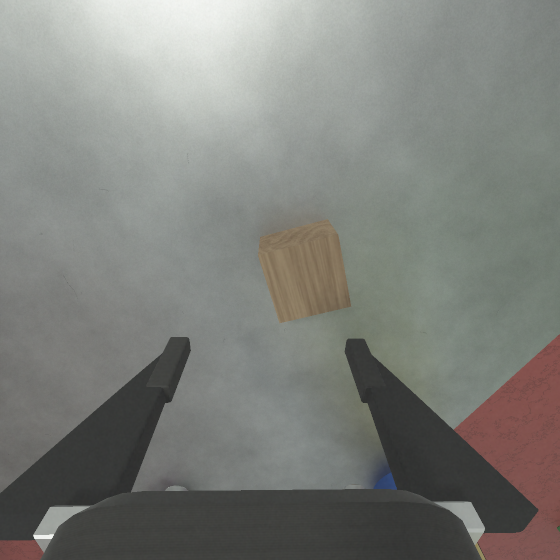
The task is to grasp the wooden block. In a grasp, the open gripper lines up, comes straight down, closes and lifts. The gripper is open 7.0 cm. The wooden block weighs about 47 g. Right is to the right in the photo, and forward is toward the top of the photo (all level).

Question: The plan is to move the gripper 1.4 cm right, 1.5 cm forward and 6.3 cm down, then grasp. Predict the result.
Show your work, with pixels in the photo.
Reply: Open fingertips: (236, 260) and (347, 262)
Their height above the table: 2.2 cm
Way in: clear.
The fingers overlap it by 1.2 cm from their tips.
Width at the pads: 5.0 cm
Once gripped, the pads press on it about 15° from head-on.
Weight: about 47 g
Center of mass: (303, 270), 0.8 cm horizontally from the middle of where it's gripped
The pads can hold that.
Answer: It's held firmly, and lifts cleanly.

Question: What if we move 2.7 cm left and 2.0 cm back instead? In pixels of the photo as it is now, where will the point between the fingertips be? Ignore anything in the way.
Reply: (213, 379)

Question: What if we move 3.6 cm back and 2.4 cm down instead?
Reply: (270, 368)

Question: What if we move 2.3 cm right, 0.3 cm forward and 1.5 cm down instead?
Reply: (315, 320)

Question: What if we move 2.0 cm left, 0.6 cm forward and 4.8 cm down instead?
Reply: (235, 285)

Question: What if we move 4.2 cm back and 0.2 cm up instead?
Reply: (269, 412)

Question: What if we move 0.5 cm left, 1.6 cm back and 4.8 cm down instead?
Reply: (262, 317)

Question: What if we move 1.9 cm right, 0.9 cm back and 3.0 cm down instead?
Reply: (303, 323)
